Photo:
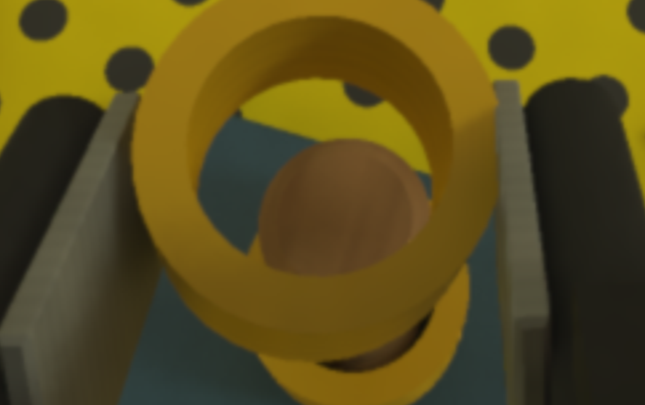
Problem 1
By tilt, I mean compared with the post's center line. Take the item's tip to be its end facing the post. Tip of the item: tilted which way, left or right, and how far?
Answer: 5° to the left

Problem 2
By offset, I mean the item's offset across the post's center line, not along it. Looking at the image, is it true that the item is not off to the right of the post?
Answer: Yes

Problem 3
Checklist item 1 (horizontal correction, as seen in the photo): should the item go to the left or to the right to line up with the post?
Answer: Right

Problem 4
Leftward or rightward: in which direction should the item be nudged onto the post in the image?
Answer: Rightward

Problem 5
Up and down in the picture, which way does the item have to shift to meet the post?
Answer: Up

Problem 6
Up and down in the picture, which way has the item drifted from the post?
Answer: Down
